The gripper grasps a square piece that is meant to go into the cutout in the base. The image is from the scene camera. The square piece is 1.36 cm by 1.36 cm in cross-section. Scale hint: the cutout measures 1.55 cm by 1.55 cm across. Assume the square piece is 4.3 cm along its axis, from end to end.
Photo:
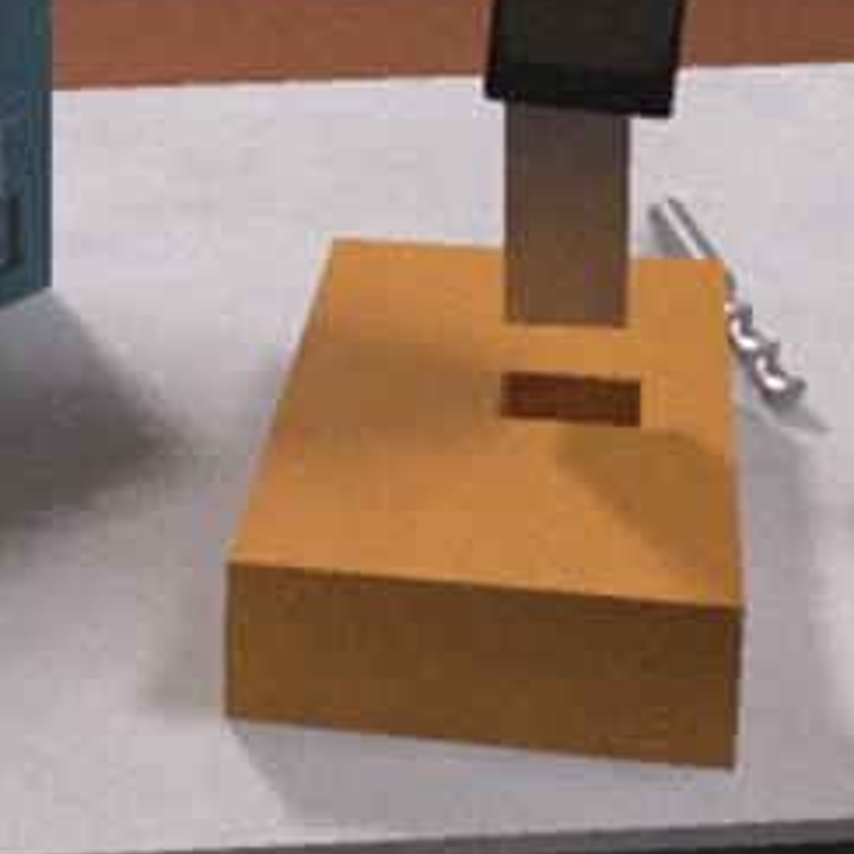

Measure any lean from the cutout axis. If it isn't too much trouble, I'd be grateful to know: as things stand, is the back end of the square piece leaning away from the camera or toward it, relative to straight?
Toward
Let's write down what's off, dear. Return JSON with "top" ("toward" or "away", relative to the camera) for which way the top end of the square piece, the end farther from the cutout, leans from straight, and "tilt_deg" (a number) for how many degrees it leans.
{"top": "toward", "tilt_deg": 3}
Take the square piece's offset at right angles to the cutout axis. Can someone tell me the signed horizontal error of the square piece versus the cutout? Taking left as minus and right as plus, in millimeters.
-1.0 mm
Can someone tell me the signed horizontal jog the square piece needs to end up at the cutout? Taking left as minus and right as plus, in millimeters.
+1.0 mm
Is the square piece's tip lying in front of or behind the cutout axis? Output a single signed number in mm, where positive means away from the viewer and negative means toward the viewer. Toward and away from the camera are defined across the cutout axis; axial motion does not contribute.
-0.6
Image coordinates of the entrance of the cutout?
(571, 397)
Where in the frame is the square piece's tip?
(567, 305)
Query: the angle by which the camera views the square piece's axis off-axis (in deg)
68
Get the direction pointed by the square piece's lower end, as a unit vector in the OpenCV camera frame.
[0.06, 0.96, 0.29]
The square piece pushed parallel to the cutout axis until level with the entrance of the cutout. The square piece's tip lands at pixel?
(563, 399)
